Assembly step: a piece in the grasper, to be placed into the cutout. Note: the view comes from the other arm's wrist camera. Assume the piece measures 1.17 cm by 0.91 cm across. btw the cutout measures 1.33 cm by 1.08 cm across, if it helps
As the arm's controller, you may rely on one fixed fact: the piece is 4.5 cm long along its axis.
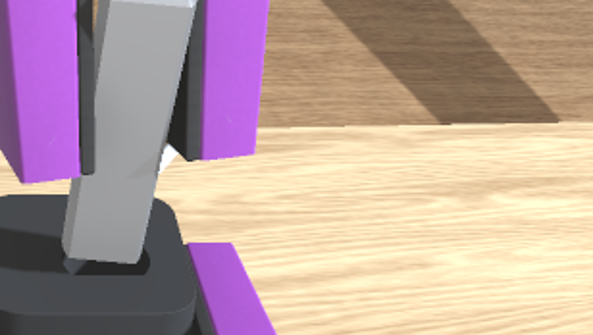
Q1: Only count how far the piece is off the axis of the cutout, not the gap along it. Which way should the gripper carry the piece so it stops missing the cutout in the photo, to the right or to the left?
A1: It should carry it to the right.
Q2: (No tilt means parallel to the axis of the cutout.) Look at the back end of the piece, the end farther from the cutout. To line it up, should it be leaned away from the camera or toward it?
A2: Away
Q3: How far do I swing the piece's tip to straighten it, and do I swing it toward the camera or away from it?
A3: 9°, toward the camera
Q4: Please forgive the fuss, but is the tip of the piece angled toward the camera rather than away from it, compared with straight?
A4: No
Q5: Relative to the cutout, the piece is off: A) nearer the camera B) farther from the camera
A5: A
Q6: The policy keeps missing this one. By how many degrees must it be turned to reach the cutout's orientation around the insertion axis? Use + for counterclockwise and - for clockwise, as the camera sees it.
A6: 4°
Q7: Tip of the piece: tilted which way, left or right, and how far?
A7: 5° to the left
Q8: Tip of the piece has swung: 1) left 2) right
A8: 1
